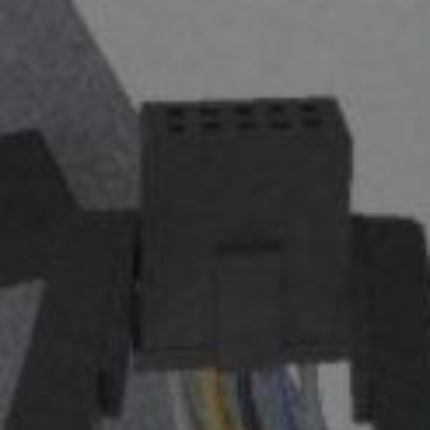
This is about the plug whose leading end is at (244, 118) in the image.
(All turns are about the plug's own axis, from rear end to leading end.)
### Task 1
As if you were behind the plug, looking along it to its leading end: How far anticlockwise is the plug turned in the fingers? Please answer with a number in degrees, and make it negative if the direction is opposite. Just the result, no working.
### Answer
-8
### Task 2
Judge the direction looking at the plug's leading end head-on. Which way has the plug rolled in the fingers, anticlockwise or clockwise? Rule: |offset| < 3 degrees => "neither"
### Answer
anticlockwise
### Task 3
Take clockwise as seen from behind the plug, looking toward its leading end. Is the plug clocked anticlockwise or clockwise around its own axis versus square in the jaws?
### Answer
clockwise
